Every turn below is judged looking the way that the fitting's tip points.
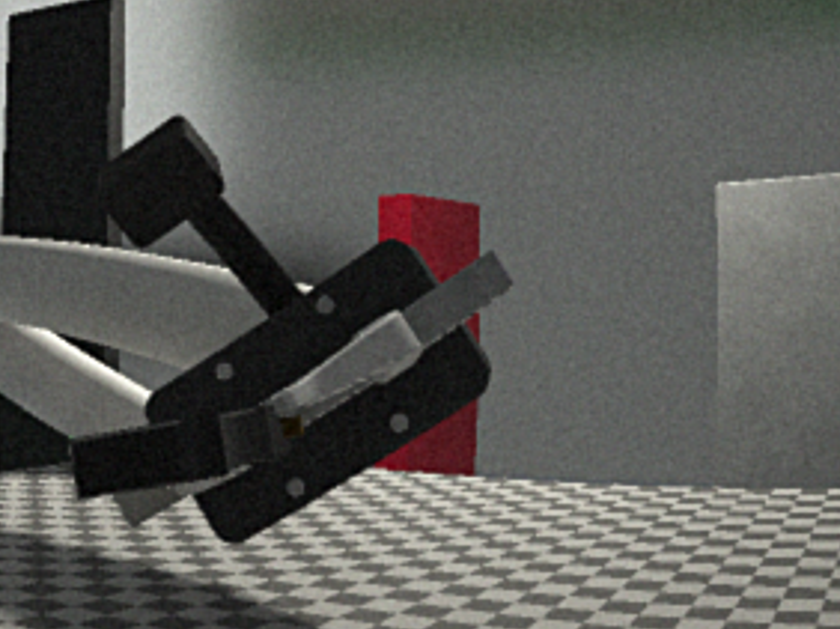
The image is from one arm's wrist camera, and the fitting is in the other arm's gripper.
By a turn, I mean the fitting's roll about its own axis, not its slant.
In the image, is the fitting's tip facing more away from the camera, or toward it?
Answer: toward

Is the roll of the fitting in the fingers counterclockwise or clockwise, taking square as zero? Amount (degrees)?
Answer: 20.4° counterclockwise
